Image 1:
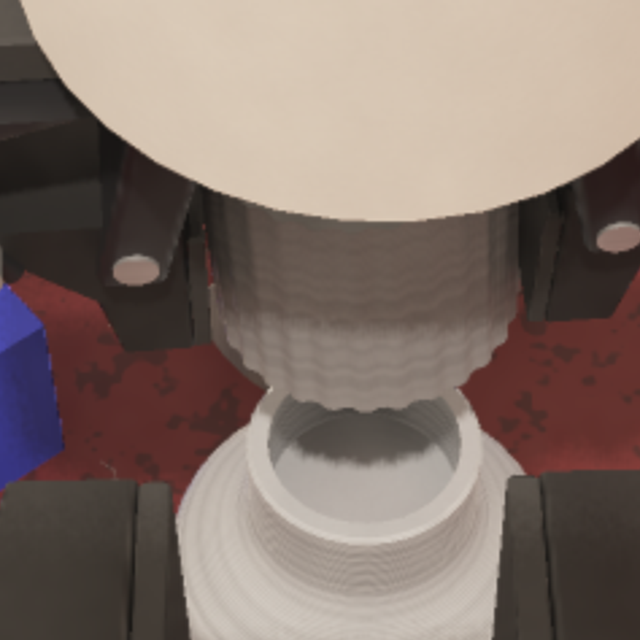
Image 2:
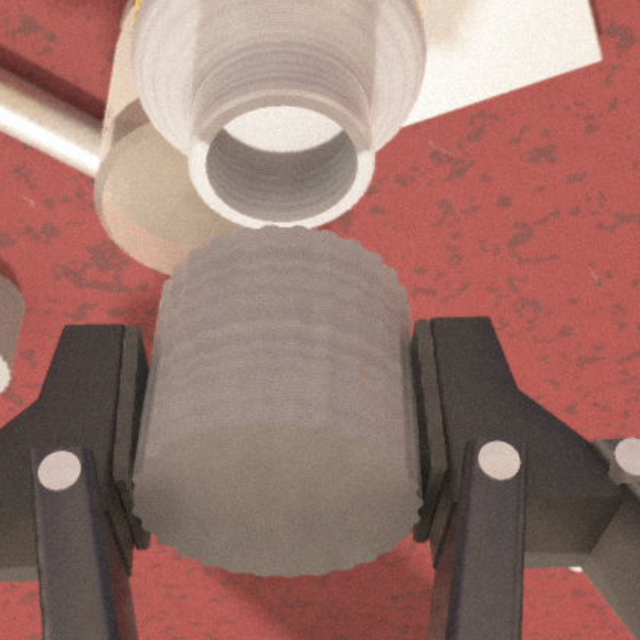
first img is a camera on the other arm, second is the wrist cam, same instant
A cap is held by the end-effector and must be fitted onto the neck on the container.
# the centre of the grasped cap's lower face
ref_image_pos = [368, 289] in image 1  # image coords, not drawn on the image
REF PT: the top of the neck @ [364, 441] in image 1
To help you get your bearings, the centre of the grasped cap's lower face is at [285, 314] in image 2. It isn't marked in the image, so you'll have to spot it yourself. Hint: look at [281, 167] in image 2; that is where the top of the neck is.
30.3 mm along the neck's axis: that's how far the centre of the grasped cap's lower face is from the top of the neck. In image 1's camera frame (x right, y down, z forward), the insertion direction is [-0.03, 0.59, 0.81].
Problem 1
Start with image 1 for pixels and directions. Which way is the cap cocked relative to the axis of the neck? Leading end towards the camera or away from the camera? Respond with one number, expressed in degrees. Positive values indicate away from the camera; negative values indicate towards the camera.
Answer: 0

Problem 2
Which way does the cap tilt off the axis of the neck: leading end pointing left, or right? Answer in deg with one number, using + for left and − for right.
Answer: -3

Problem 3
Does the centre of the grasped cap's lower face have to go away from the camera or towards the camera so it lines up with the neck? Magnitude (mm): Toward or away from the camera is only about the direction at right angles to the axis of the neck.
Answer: Away, 0.1 mm
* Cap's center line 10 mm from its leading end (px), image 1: [364, 231]
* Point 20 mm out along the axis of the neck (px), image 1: [367, 343]
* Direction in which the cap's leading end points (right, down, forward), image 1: [0.03, 0.60, 0.80]
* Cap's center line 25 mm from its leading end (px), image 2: [277, 471]
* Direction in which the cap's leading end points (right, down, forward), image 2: [0.02, -0.72, 0.69]
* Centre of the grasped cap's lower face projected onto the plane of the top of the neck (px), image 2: [281, 168]
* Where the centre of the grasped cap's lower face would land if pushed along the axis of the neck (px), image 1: [364, 442]

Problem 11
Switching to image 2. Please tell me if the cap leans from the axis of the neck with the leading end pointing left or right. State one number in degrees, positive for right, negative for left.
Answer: 3
